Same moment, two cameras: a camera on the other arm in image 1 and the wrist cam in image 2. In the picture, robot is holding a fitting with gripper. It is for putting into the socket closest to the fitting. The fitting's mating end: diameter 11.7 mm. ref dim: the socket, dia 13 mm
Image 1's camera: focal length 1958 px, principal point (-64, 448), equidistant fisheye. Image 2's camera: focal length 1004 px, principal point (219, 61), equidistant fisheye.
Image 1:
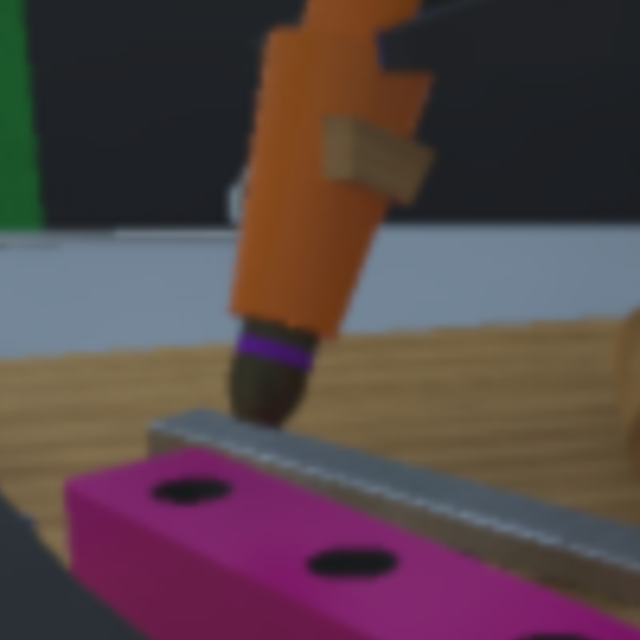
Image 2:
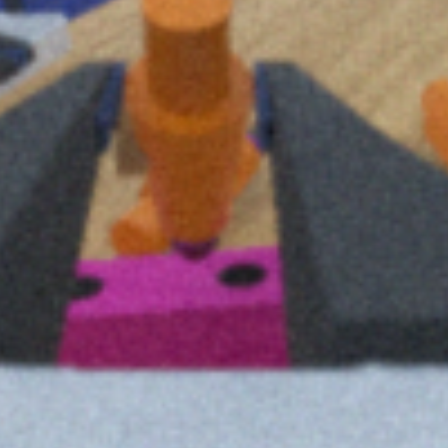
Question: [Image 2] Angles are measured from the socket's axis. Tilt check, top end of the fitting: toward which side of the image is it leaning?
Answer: Right
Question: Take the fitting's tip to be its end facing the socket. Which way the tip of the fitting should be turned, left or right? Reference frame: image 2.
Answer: It should be turned to the right.
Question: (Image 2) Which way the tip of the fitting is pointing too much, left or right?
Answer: It points too much to the left.
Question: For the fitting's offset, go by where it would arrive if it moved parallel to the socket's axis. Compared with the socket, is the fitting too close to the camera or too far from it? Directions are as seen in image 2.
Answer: Too close
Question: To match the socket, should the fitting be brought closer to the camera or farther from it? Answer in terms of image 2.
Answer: Farther
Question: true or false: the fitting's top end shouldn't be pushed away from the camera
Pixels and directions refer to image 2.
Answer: false
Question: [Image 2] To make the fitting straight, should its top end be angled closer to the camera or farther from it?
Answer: It should be angled farther from the camera.
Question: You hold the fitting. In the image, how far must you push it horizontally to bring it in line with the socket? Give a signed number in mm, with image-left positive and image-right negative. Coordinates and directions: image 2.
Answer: -10.6 mm
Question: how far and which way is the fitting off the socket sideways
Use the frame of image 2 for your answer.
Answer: 10.6 mm left
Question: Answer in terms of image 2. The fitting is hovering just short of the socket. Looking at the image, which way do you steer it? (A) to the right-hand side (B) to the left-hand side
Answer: A
